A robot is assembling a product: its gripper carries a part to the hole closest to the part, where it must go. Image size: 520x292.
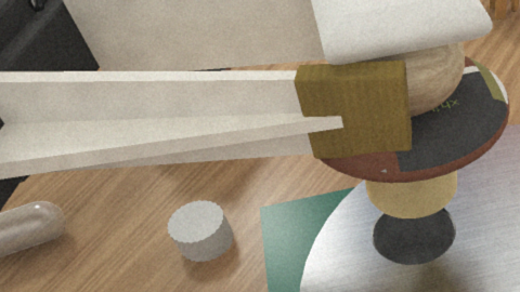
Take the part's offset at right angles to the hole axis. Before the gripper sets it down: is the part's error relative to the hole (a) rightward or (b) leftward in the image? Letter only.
a
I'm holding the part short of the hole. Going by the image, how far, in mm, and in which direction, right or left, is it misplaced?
1.1 mm, right
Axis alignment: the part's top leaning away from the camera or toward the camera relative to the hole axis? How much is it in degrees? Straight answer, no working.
4° away
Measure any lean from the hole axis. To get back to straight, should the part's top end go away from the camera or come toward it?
Toward
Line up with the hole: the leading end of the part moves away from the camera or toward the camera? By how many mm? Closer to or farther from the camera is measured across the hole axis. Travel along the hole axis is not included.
2.1 mm away
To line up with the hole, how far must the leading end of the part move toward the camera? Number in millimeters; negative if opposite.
-2.1
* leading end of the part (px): (412, 188)
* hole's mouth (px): (413, 231)
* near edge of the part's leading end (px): (415, 218)
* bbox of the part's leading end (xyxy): [369, 160, 454, 218]
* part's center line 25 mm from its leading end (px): (405, 120)
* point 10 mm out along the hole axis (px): (411, 211)
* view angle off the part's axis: 49°
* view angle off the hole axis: 41°
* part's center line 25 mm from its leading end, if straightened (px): (405, 123)
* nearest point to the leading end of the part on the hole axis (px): (408, 183)
